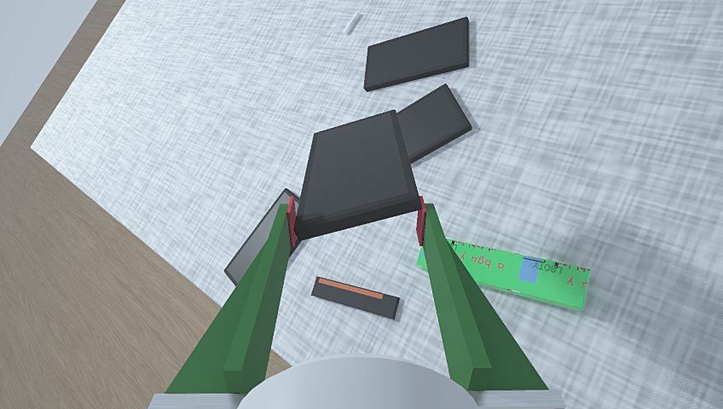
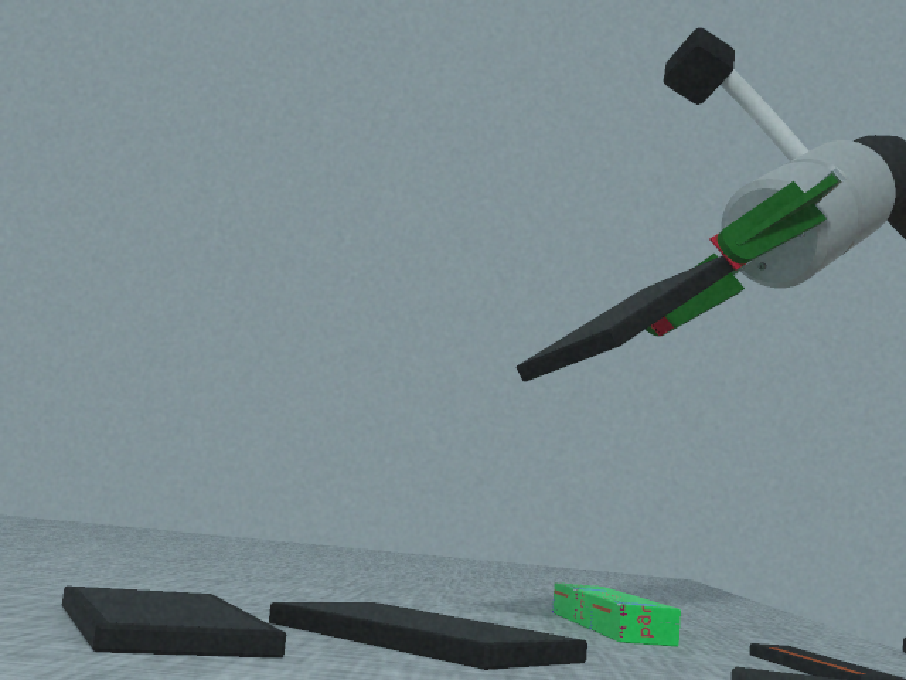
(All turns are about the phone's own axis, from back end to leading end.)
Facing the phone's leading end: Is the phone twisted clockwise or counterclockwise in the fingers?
Clockwise

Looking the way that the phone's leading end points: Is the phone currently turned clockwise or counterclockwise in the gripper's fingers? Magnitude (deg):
17° counterclockwise

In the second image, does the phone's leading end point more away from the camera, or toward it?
Toward

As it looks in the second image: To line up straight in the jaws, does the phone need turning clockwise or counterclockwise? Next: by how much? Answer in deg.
17° counterclockwise

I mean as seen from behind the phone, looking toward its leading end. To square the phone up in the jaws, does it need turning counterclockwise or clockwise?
Clockwise
